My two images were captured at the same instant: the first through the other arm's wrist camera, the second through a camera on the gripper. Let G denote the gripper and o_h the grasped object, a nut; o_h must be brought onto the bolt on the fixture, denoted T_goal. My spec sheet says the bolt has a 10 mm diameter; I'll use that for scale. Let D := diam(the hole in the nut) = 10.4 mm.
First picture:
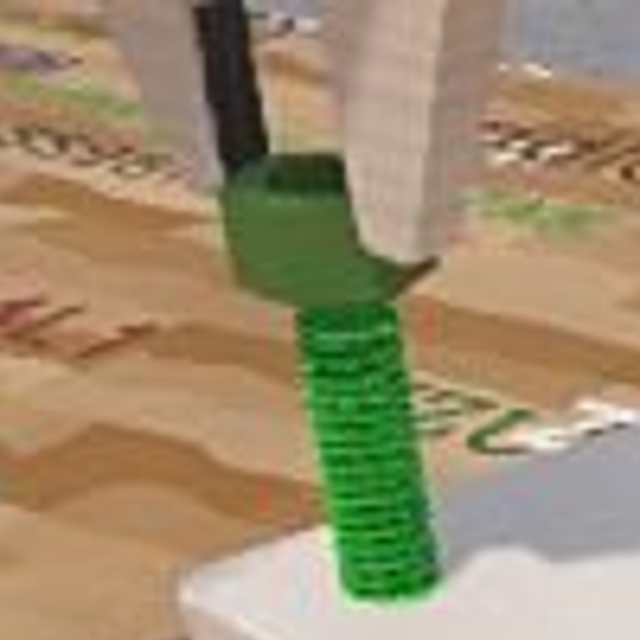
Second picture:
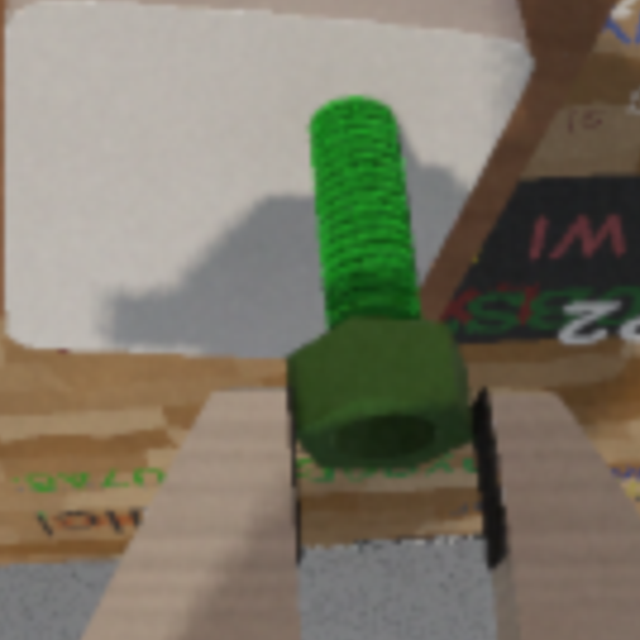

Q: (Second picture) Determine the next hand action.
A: It's lined up and straight, so push it straight on.
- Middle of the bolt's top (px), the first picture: (345, 314)
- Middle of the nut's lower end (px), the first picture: (338, 276)
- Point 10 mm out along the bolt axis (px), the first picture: (325, 200)
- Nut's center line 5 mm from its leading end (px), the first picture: (328, 219)
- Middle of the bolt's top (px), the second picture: (374, 328)
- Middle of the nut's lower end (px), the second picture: (377, 358)
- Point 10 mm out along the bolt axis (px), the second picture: (383, 419)
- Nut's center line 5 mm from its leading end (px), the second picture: (381, 404)
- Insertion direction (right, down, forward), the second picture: [0.01, -0.91, 0.41]
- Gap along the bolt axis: 3 mm
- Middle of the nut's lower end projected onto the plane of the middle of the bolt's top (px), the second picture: (374, 327)
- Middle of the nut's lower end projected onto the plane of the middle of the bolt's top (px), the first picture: (345, 315)

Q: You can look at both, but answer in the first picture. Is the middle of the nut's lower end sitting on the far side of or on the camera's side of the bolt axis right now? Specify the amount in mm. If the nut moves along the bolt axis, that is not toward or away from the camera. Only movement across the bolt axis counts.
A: 0 mm
